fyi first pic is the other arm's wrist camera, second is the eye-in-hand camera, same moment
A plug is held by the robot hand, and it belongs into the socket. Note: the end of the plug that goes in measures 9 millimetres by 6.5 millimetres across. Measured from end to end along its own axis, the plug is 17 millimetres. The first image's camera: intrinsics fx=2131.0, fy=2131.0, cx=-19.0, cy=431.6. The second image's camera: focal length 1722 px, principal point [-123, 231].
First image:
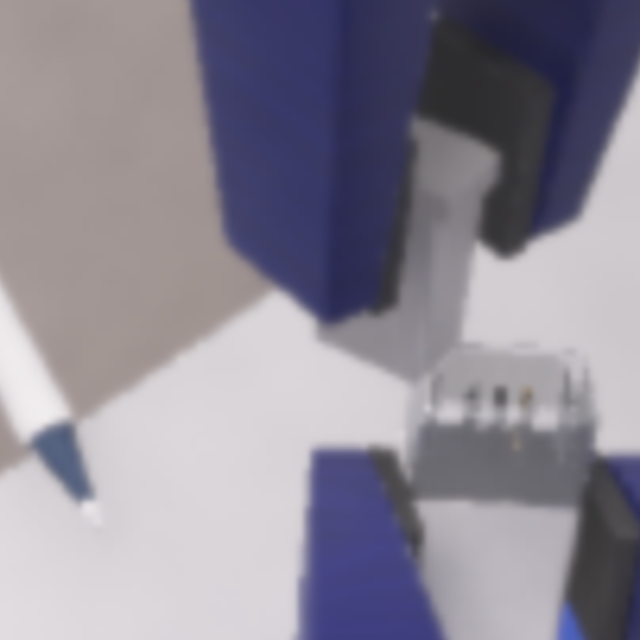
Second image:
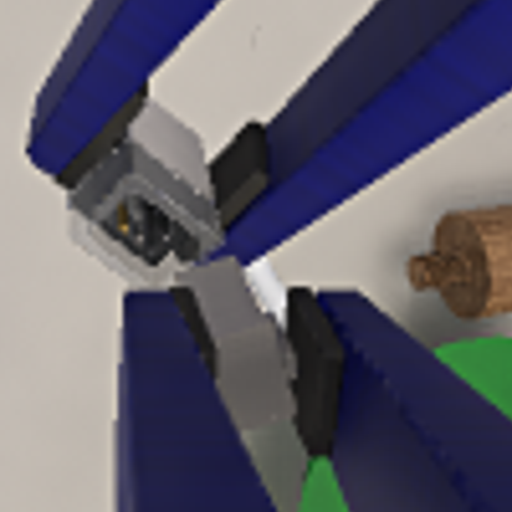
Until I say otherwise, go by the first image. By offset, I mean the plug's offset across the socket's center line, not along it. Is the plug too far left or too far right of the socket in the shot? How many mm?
Left, 8.8 mm

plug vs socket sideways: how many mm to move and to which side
8.8 mm, right

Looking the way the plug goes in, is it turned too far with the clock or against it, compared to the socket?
With it

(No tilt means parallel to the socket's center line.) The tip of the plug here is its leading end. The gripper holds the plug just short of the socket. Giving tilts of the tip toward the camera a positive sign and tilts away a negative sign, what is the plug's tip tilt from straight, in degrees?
-7°

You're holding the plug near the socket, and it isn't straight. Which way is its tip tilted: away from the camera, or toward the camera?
away

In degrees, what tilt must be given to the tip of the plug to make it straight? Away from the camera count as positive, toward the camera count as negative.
-7°

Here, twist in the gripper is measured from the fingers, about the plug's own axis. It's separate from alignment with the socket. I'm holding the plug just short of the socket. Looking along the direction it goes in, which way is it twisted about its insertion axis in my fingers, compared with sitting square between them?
Counterclockwise

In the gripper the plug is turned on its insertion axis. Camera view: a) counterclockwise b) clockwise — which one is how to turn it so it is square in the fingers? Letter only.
b

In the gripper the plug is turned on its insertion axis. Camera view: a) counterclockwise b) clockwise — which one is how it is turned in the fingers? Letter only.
a
